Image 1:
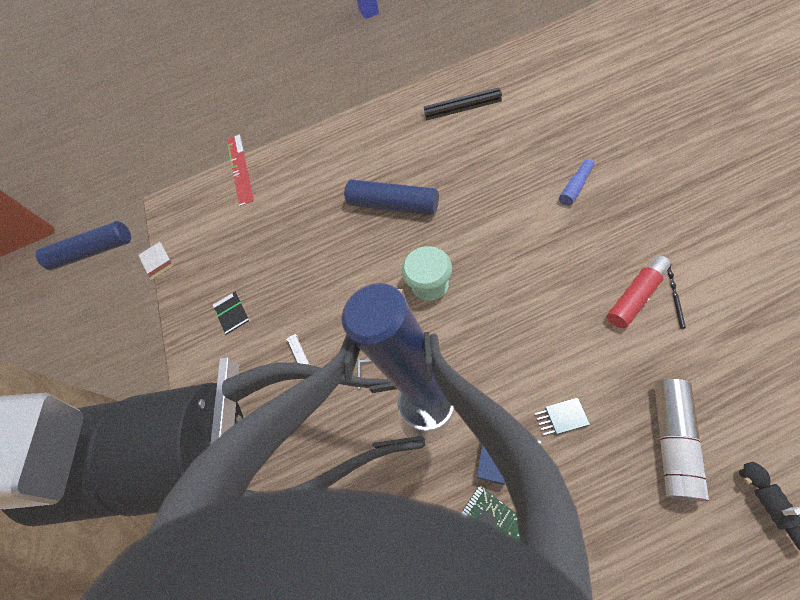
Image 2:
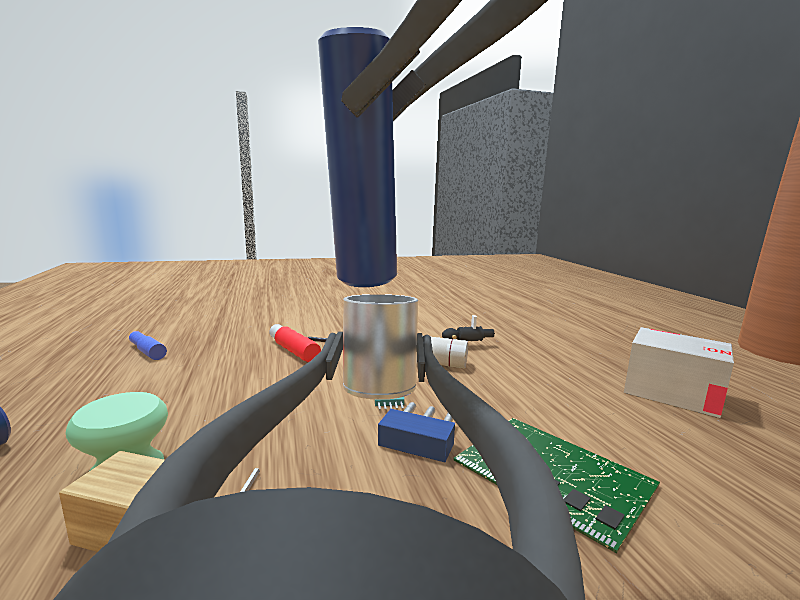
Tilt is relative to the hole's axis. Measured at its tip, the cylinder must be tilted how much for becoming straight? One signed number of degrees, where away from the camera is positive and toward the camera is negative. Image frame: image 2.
-14°
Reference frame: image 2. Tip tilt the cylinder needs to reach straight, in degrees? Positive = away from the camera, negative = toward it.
-14°
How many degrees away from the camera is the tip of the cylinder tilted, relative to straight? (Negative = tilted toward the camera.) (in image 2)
14°
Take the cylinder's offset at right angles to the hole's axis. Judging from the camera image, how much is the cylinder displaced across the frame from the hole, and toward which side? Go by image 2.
6 mm toward the left
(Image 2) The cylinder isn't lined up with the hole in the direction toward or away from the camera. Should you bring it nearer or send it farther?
Nearer
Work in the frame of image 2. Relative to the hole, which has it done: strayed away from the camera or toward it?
away
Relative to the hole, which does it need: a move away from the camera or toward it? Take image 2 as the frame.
toward
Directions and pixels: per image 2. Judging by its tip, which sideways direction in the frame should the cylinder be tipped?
Left
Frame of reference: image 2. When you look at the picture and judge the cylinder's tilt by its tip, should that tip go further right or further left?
The tip should go further left.
